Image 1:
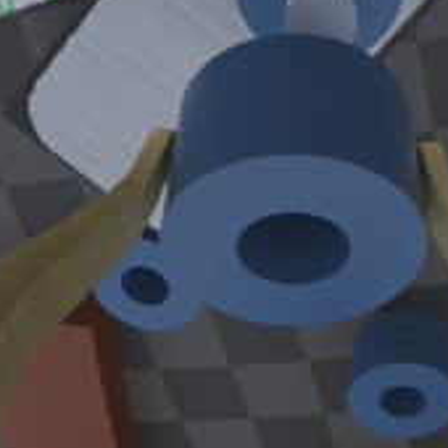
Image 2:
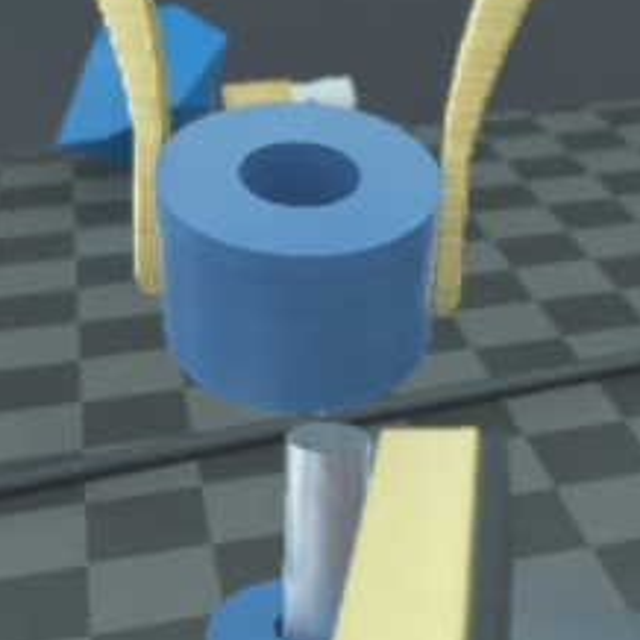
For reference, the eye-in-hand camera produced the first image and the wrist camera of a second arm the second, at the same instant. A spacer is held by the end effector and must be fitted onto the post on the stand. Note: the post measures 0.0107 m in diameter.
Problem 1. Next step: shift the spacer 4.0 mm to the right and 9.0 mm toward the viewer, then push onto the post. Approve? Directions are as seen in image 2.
Not yet. That move goes the wrong way. Swing the spacer's tail end 21 degrees away from the viewer, pivoting on its leading end. Shift the spacer 4.0 mm to the right and 9.0 mm away from the viewer. Then push it straight on.
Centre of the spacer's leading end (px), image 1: [294, 125]
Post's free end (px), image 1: [320, 23]
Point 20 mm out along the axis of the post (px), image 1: [321, 65]
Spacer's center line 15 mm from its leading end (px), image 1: [293, 210]
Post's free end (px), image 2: [329, 437]
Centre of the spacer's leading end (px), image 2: [299, 329]
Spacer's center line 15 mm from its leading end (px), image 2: [299, 221]
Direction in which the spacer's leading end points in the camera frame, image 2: [-0.13, 0.73, 0.67]
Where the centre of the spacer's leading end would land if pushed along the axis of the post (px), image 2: [296, 463]
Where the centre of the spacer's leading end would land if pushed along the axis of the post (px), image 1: [297, 82]

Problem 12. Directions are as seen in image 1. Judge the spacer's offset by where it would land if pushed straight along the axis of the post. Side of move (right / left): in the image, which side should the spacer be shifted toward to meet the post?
Right

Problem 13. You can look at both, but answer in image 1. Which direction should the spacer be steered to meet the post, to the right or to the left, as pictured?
It should be steered to the right.
